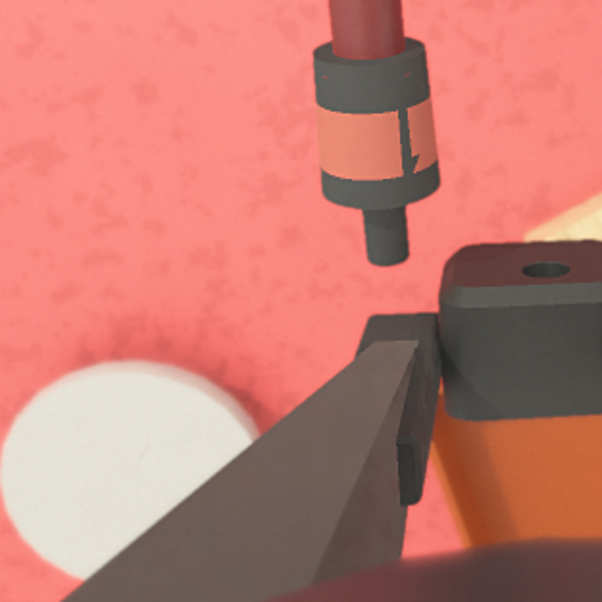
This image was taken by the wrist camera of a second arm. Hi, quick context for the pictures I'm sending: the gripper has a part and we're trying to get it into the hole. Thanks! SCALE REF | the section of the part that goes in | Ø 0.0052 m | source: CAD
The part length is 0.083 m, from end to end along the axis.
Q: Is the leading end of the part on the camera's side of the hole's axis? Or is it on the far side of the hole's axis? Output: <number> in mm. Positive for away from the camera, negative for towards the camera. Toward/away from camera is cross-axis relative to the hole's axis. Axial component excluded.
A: 0.0

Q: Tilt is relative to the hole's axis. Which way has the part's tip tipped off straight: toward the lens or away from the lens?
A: Away from the lens, by 7°.

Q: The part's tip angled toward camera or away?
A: away

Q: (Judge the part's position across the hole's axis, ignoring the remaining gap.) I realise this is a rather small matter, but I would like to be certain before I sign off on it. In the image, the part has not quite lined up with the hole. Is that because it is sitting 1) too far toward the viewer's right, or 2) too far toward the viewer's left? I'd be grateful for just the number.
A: 2

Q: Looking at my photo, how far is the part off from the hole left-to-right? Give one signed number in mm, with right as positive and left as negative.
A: -19.0 mm
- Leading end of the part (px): [388, 258]
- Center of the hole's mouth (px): [546, 269]
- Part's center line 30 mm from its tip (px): [366, 17]
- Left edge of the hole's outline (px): [522, 271]
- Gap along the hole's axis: 2.7 mm
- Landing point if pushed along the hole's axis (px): [390, 279]
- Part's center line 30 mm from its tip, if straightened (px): [372, 11]
